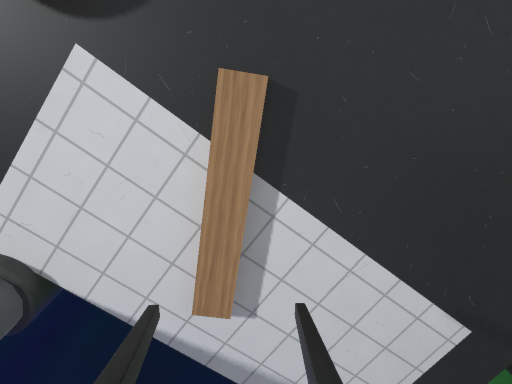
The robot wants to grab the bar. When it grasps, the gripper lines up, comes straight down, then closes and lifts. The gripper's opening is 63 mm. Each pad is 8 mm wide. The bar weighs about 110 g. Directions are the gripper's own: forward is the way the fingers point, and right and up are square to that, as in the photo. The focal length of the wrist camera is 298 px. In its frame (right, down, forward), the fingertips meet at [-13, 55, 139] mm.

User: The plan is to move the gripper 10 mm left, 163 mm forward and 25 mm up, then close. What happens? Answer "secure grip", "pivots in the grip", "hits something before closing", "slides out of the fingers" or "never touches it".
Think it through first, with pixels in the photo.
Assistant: Open fingertips: [195, 173] and [260, 173]
Their height above the table: 2 mm
Way in: clear.
The fingers overlap it by 17 mm from their tips.
Width at the pads: 41 mm
Once gripped, the pads press on it about 10° from head-on.
Weight: about 110 g
Center of mass: [226, 206], 31 mm horizontally from the middle of where it's gripped
The pads can hold that.
Answer: secure grip

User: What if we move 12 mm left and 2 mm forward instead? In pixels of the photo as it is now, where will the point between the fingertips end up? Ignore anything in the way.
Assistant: [202, 307]

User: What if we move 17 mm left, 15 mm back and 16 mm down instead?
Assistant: [186, 365]

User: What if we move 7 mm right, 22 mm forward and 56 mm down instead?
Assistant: [243, 362]

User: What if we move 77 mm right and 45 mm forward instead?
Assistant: [357, 259]

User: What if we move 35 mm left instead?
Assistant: [151, 310]

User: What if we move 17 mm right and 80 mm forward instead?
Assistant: [258, 234]

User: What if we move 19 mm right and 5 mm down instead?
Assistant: [267, 318]
